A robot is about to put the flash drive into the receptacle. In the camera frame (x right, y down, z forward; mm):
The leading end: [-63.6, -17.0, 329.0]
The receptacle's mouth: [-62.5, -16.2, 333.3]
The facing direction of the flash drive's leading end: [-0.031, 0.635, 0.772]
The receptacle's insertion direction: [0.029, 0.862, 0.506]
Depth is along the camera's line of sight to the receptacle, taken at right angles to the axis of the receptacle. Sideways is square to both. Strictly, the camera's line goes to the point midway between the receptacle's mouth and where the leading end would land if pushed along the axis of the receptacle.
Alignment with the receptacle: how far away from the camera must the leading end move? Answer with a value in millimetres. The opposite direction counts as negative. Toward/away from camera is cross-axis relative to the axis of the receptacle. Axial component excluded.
+3

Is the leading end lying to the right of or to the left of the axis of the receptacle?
Left

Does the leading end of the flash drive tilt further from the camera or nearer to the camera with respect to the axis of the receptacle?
Further
